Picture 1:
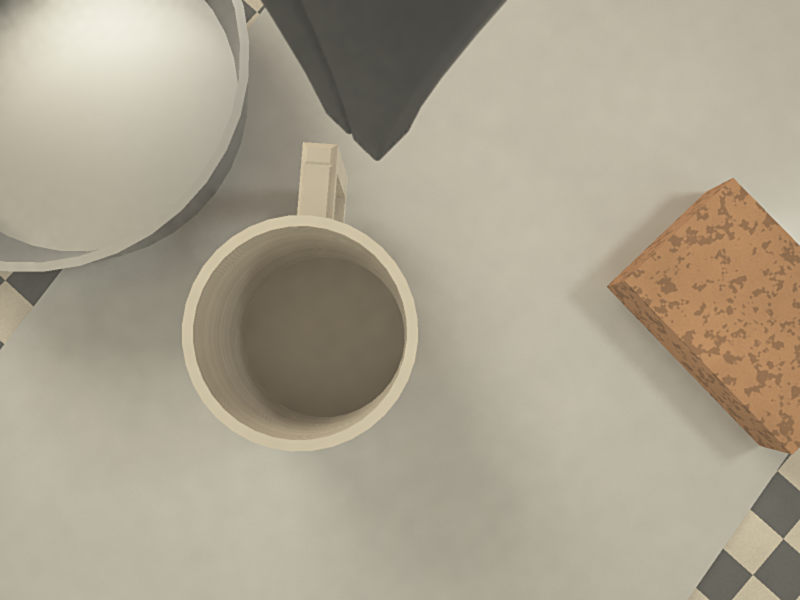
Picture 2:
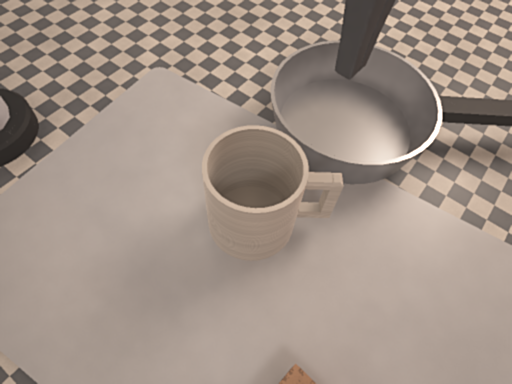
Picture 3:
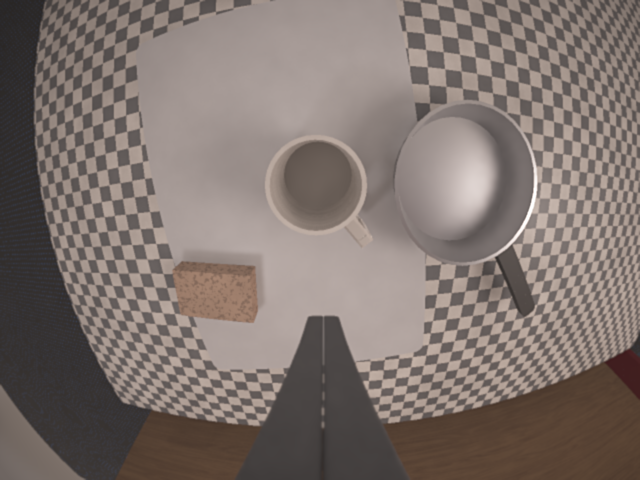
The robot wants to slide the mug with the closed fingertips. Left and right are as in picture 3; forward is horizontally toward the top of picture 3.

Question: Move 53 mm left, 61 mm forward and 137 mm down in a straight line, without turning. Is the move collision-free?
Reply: No
